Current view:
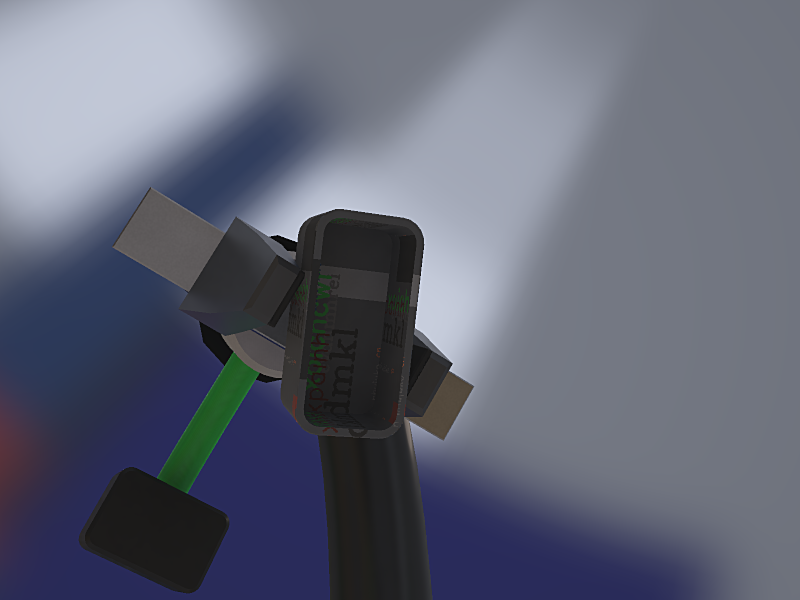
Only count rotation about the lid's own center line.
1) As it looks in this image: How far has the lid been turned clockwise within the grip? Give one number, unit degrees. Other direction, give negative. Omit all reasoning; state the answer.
-25
